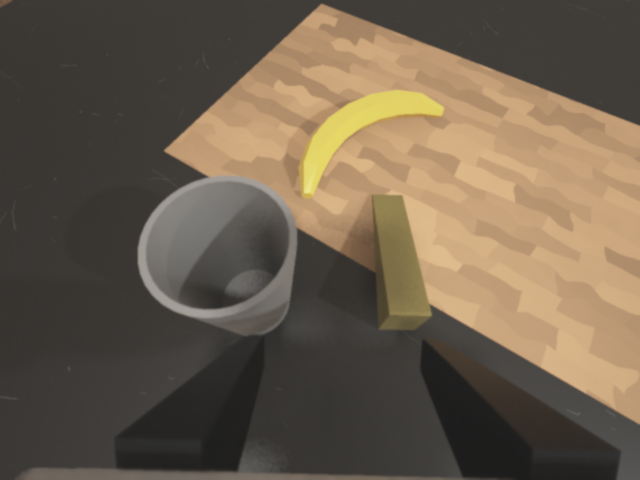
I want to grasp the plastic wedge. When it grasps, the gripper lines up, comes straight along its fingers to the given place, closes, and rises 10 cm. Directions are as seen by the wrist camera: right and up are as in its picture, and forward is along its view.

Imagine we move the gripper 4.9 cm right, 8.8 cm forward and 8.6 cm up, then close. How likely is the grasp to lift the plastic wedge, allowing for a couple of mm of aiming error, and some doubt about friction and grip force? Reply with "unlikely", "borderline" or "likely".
unlikely
